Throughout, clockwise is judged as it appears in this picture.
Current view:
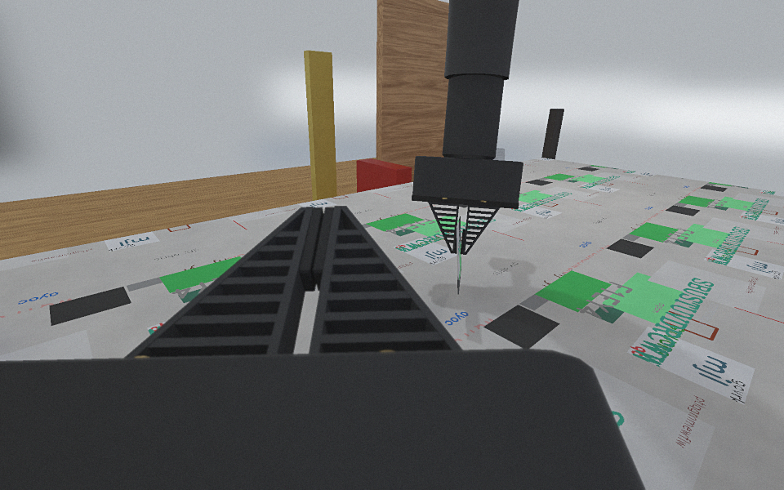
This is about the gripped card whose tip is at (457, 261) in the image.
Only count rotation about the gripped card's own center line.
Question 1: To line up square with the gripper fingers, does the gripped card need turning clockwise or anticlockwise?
clockwise
